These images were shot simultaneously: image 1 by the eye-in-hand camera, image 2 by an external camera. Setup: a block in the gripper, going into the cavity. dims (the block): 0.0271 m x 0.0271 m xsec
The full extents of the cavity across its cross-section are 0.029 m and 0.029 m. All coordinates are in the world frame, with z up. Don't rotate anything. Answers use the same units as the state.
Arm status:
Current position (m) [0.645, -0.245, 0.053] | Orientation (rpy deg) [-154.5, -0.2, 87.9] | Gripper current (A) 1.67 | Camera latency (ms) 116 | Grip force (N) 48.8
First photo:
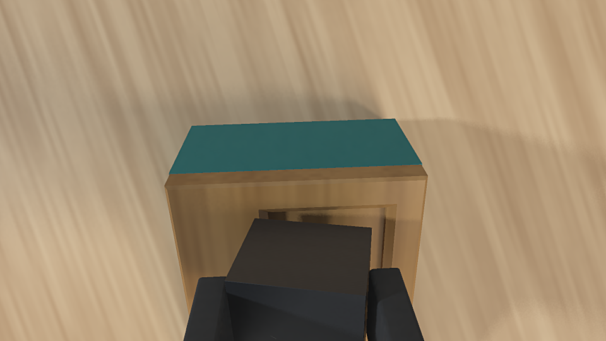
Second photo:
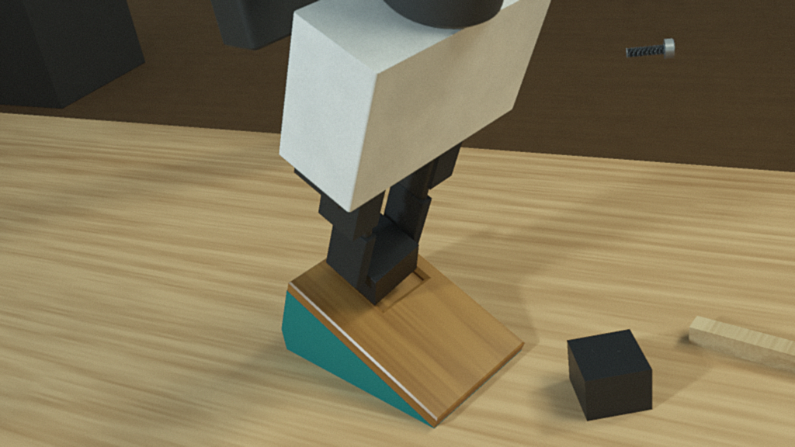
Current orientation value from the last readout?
[-154.5, -0.2, 87.9]
